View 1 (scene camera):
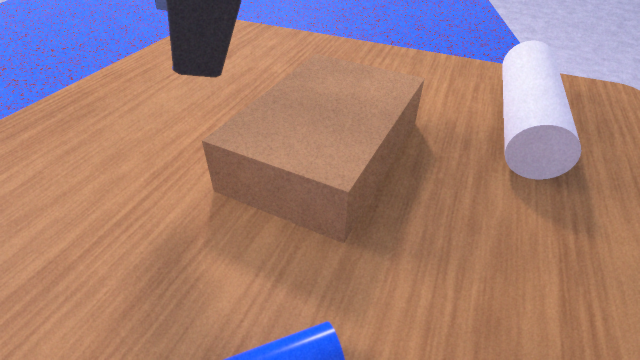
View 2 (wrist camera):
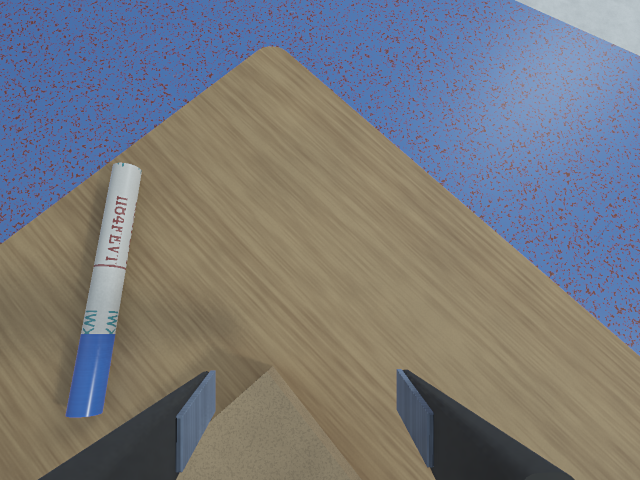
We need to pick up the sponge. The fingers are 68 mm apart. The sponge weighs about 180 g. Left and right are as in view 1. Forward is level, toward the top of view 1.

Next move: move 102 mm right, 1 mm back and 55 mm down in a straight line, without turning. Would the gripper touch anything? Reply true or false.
true
